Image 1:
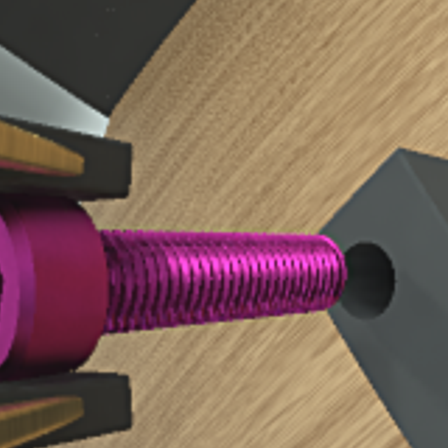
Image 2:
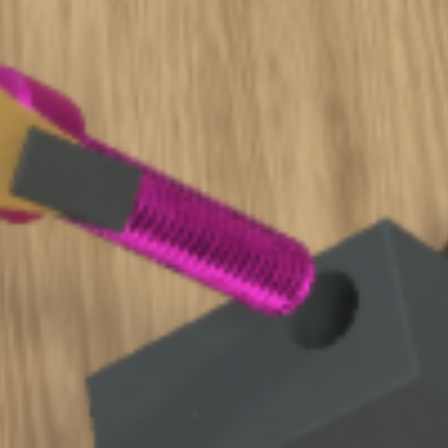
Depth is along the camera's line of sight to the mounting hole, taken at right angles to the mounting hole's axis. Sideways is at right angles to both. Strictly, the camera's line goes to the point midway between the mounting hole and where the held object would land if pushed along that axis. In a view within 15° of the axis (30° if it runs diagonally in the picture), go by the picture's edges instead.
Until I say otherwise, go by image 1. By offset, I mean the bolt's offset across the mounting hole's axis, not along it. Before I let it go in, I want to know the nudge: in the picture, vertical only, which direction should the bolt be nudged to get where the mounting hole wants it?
Down
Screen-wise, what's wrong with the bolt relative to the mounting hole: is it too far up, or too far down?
It's too far up on the screen.
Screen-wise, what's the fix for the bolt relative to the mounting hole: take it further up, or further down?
Take it further down on the screen.
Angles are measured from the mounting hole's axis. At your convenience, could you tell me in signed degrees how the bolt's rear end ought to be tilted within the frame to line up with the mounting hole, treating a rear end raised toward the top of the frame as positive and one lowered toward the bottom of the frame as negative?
+2°
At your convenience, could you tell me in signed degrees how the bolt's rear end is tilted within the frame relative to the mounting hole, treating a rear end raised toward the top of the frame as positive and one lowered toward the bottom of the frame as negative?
-2°
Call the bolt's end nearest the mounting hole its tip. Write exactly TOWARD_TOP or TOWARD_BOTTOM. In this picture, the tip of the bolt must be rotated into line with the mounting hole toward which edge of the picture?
TOWARD_BOTTOM
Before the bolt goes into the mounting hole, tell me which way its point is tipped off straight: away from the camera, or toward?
Away
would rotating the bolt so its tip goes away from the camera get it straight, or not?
no
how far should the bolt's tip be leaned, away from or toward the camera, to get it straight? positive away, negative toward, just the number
-4°
